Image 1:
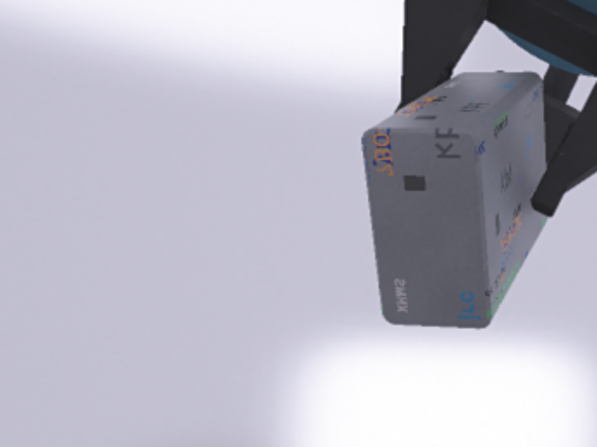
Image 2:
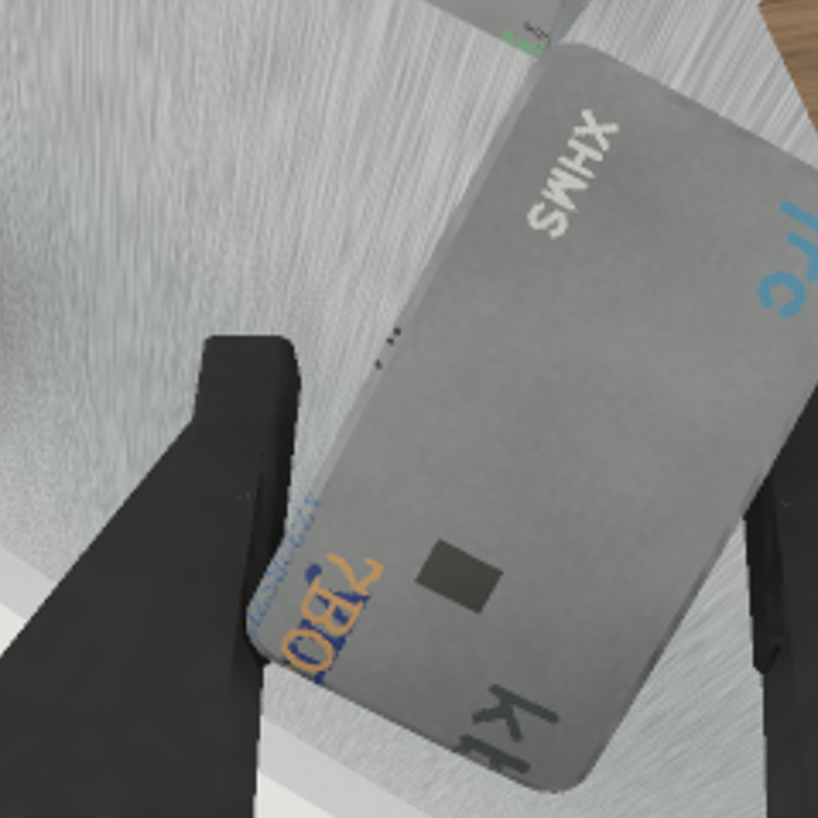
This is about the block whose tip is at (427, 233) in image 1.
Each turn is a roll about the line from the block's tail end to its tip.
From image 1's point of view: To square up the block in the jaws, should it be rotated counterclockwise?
No
